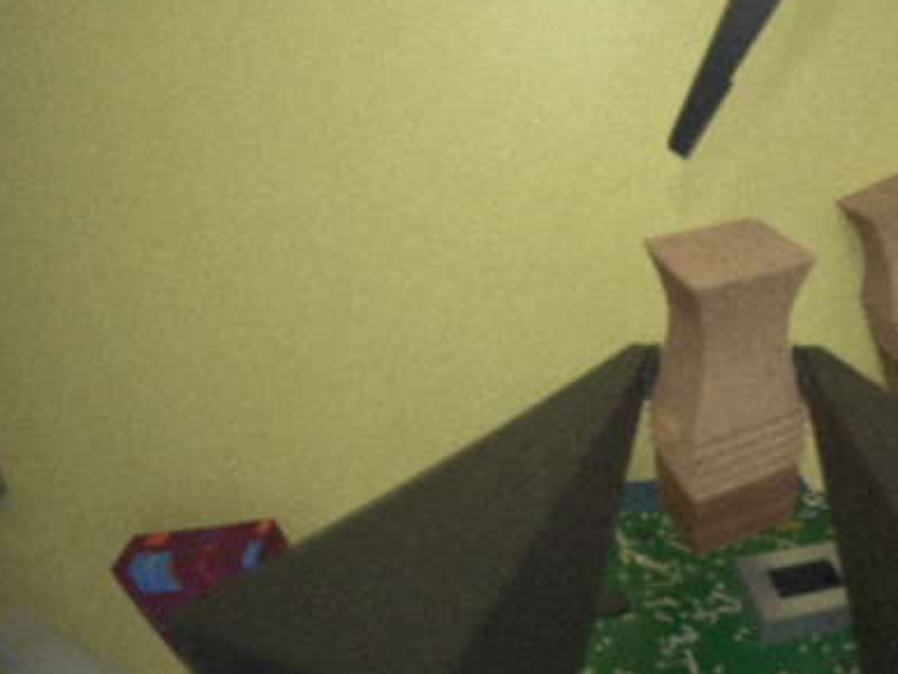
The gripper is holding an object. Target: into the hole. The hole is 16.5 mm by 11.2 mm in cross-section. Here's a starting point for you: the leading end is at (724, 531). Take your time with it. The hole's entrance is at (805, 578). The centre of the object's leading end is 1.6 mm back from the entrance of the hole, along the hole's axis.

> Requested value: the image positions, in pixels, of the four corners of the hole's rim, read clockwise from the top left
(764, 569), (828, 557), (847, 585), (780, 599)
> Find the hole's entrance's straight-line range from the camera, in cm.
16.8 cm
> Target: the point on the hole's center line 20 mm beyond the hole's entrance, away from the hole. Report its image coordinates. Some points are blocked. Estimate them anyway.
(816, 514)
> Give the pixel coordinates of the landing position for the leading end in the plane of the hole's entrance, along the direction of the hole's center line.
(724, 535)
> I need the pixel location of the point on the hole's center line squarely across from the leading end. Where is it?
(806, 573)
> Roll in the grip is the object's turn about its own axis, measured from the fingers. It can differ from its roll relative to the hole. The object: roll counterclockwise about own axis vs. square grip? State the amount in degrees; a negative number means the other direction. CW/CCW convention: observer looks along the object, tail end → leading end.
30
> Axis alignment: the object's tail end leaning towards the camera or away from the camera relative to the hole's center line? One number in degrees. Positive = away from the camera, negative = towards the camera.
-11
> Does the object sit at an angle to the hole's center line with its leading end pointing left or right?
Right
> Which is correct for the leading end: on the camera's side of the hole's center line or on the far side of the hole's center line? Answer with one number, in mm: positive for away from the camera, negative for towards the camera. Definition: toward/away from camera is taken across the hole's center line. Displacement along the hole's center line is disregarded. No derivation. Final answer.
13.4
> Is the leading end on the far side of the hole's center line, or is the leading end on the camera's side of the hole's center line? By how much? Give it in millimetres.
13.4 mm to the far side
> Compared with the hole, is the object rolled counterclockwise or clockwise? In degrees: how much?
14° counterclockwise
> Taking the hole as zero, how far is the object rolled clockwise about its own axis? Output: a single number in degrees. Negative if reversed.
-14
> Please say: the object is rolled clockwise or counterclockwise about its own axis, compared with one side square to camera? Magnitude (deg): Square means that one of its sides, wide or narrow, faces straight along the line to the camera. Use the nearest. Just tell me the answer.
30° counterclockwise
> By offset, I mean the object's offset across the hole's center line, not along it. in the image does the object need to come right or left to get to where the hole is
right
